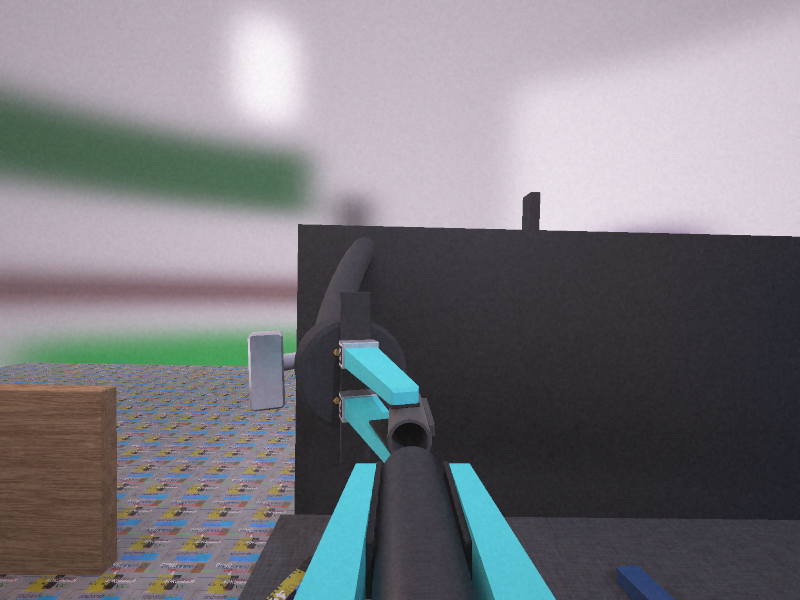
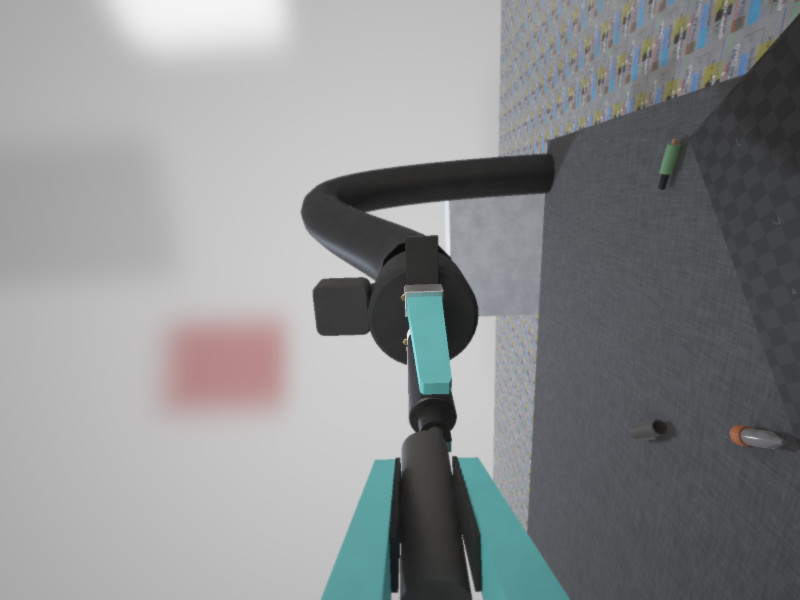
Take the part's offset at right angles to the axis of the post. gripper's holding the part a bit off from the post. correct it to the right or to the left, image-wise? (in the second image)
to the right
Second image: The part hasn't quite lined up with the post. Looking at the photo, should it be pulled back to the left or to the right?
It should be pulled back to the right.
